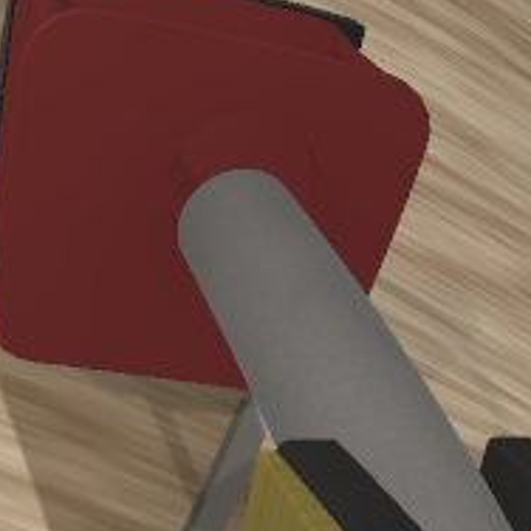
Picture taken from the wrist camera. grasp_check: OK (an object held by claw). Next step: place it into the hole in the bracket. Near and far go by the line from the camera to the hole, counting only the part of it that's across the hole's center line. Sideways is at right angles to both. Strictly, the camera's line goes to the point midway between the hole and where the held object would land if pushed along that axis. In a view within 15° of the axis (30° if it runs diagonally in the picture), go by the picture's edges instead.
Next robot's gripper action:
Tilt the object's rear end 4 degrees left and 5 degrees toward the camera, pivoting on its leading end. Shift the object 4.7 mm right and 6.0 mm toward the camera. Then slide it straight in.
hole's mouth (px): [243, 186]
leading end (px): [237, 225]
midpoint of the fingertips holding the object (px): [400, 500]
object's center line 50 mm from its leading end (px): [342, 401]
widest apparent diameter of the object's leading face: 122 px
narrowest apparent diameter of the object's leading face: 102 px
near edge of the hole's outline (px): [209, 121]
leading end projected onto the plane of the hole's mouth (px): [235, 221]
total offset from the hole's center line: 7.7 mm
